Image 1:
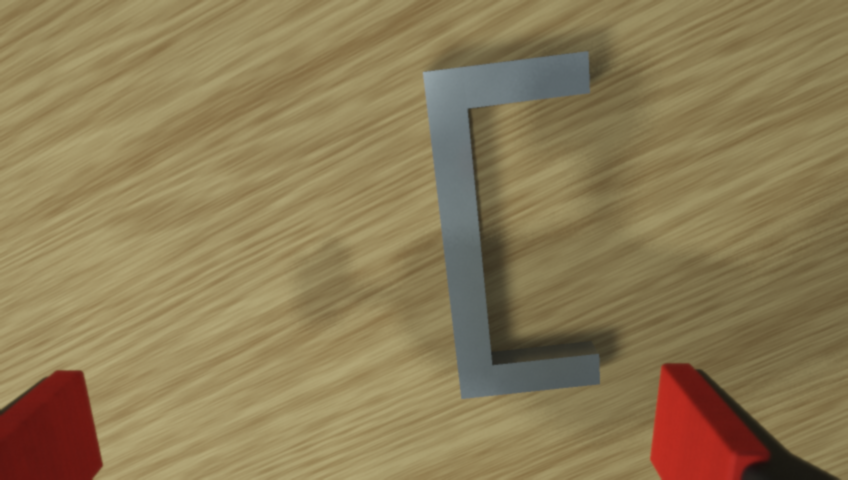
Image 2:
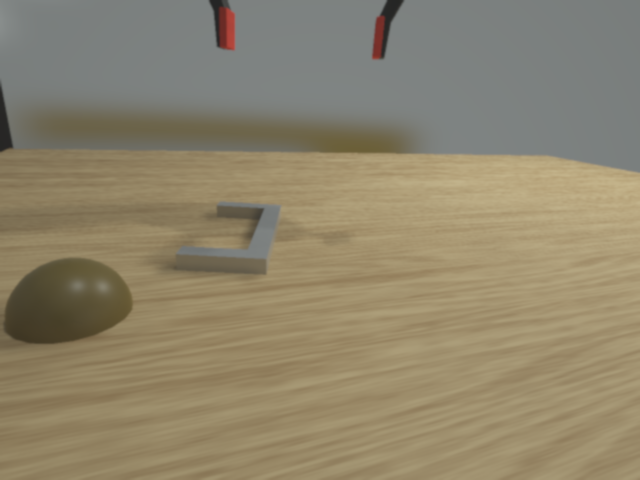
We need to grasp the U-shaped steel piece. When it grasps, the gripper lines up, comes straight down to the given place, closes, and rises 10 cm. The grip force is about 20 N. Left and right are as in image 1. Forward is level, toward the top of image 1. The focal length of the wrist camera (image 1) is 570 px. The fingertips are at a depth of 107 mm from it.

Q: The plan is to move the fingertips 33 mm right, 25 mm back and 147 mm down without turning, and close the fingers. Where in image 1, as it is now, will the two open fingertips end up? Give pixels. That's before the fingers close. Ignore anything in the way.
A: (358, 273) and (593, 270)

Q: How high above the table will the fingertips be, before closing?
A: 7 mm

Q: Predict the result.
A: It's held firmly, and lifts cleanly.
